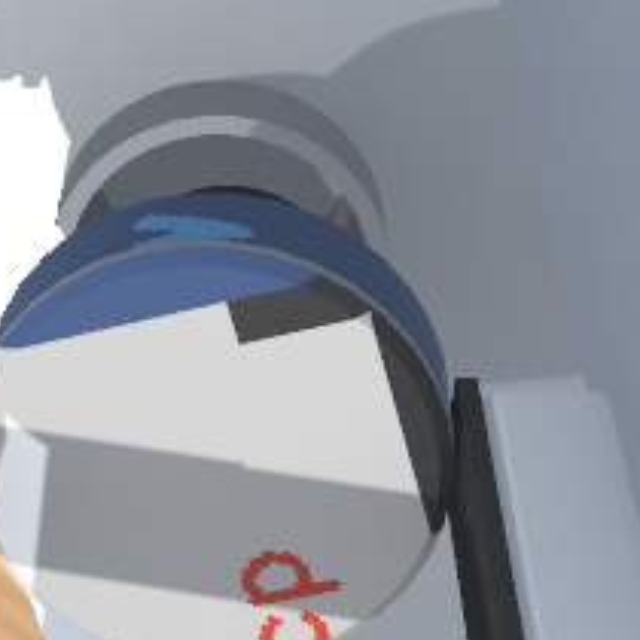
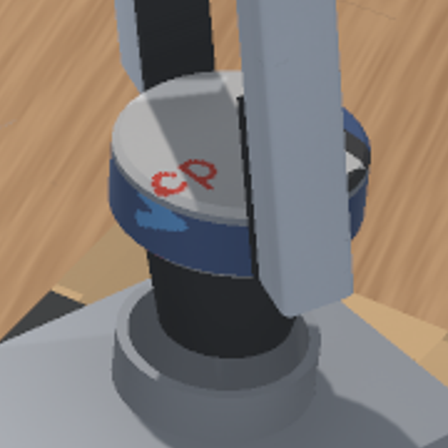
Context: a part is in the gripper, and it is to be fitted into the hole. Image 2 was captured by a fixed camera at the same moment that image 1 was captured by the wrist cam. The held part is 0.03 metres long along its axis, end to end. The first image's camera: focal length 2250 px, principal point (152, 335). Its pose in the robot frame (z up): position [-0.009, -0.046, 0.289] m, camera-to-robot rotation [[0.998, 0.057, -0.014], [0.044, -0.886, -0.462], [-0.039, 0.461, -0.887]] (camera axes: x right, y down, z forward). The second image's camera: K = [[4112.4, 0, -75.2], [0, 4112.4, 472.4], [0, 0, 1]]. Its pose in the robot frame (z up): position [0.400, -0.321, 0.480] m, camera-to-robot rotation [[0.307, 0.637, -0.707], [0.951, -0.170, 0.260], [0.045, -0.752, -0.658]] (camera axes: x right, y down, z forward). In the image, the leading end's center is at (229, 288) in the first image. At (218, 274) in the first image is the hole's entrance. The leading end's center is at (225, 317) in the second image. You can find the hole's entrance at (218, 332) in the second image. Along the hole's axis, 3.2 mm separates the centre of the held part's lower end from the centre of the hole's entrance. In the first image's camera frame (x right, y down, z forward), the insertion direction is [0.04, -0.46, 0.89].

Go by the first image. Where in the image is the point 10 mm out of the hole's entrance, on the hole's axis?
(216, 328)
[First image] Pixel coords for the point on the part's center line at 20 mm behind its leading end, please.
(215, 405)
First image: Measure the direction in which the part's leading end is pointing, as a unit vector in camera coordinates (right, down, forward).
[0.08, -0.46, 0.88]
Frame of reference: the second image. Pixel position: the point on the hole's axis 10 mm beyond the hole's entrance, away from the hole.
(225, 276)
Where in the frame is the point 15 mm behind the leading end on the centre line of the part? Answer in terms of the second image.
(233, 229)
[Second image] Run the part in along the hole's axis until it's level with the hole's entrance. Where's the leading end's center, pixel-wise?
(223, 335)
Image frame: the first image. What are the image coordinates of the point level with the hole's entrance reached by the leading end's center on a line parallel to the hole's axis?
(230, 271)
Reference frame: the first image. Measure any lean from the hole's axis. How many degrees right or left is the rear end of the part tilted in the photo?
3° left.
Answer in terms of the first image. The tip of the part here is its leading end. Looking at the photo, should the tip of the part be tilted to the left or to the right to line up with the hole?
To the left.
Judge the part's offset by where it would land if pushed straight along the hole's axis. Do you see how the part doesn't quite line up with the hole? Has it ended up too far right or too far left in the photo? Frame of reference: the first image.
It's ended up too far right.
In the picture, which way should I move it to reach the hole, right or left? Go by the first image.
left
